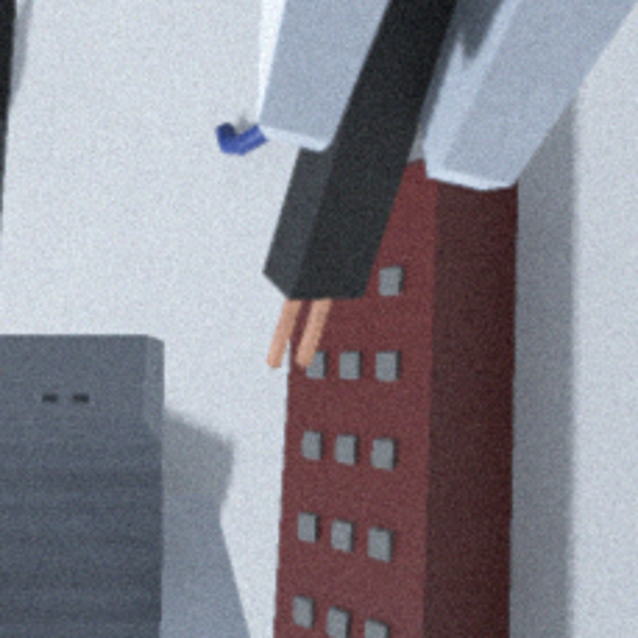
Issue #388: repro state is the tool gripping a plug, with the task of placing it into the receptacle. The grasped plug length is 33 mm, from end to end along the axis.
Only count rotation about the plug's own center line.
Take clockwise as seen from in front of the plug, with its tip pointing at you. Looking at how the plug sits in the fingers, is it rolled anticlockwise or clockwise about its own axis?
Clockwise

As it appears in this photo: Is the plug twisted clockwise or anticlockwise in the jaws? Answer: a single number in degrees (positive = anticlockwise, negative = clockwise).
+29

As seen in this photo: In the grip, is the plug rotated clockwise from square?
No

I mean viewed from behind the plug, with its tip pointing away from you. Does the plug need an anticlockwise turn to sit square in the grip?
No
